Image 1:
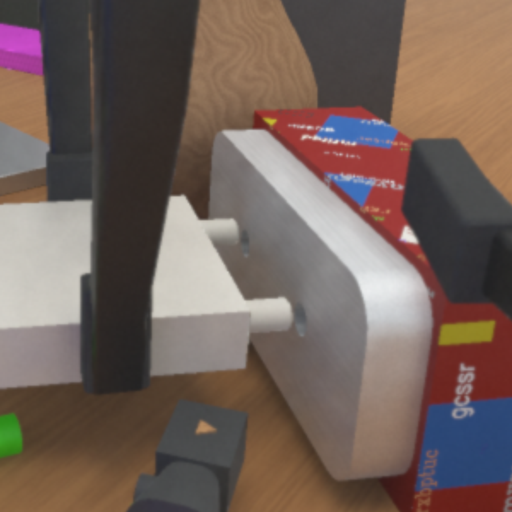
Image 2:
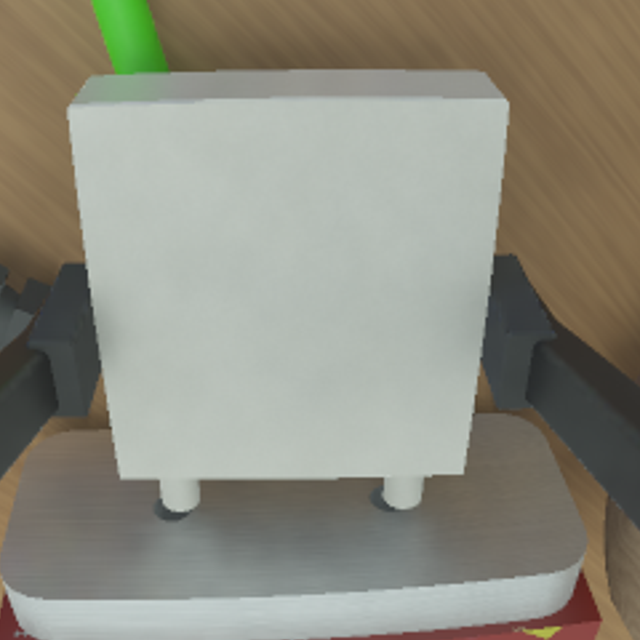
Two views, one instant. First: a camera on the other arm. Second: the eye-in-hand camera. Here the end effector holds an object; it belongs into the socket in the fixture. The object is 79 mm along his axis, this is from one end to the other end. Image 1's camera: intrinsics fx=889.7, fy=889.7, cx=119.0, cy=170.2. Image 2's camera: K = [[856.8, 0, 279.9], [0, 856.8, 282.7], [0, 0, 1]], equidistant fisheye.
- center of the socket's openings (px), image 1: (270, 277)
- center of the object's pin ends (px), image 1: (259, 269)
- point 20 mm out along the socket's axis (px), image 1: (191, 282)
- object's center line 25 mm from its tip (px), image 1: (160, 275)
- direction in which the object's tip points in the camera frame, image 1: [0.99, -0.04, 0.16]
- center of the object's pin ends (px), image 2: (291, 500)
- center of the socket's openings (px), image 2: (281, 503)
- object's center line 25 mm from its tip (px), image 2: (290, 394)
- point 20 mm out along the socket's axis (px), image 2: (279, 422)
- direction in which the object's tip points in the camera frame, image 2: [0.01, 0.87, 0.50]
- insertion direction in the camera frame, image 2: [0.01, 0.87, 0.50]
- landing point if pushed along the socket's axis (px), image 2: (291, 508)
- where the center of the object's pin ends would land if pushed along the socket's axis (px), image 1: (268, 268)
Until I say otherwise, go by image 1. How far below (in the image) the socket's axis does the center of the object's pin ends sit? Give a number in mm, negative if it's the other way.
-2.2
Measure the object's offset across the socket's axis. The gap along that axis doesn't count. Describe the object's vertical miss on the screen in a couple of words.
Too far up
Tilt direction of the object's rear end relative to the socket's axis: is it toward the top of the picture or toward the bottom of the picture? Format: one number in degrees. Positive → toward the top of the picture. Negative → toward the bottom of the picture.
0
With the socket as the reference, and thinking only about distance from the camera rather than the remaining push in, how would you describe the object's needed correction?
Closer to the camera
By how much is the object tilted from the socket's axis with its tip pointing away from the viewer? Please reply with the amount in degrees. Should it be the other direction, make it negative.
0
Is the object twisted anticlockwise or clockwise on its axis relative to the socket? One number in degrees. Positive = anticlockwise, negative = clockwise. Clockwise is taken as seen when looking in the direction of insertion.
-3
